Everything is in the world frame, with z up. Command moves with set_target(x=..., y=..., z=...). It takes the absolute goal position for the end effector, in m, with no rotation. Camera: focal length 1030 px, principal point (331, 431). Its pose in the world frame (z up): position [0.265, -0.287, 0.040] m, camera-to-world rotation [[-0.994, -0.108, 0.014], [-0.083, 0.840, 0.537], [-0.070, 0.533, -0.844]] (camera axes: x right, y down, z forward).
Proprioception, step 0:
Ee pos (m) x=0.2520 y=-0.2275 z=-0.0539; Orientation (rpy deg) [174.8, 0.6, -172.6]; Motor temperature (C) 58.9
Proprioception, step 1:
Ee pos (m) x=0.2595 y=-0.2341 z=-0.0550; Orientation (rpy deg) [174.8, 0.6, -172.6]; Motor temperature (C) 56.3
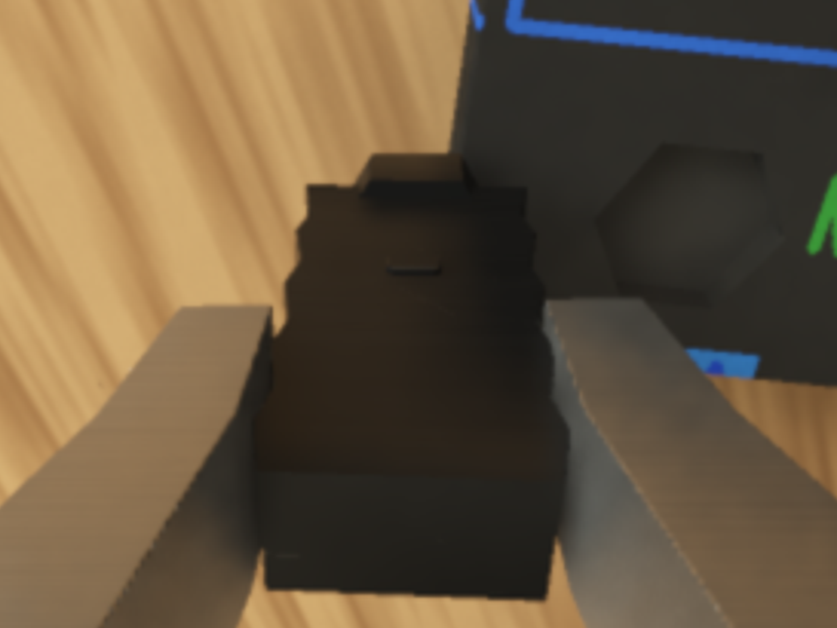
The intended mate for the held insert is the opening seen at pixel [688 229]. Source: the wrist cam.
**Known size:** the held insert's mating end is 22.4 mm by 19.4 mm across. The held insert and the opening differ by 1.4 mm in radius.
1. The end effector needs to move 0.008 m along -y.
set_target(x=0.2595, y=-0.2421, z=-0.0550)

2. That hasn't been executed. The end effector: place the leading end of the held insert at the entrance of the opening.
set_target(x=0.2228, y=-0.2358, z=-0.0572)

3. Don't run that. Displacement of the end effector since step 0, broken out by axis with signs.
x=0.0075 y=-0.0066 z=-0.0011
